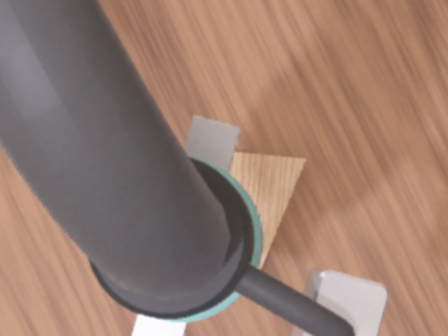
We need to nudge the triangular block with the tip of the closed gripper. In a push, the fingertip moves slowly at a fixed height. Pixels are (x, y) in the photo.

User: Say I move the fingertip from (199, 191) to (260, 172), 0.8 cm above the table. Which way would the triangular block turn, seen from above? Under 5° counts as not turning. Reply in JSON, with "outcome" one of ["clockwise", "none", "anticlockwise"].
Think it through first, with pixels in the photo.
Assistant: In the photo, it goes mostly right.
The center of mass is at (261, 200).
The push's line passes above the center of mass.
Pushing right, above the center of mass, turns it clockwise.
Answer: {"outcome": "clockwise"}
